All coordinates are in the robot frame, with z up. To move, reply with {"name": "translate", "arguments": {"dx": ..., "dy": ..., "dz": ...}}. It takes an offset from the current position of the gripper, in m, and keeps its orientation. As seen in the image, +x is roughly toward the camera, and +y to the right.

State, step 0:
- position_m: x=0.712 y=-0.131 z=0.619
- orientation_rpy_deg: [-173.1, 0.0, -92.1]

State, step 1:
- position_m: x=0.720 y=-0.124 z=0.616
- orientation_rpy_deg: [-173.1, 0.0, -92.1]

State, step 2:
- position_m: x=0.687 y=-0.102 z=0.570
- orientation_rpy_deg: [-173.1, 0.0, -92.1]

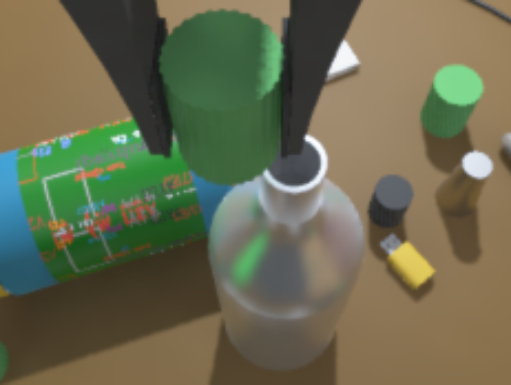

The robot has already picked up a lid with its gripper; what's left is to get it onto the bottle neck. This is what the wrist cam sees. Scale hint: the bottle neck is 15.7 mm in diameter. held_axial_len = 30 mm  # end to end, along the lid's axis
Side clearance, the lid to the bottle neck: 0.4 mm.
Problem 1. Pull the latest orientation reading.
[-173.1, 0.0, -92.1]
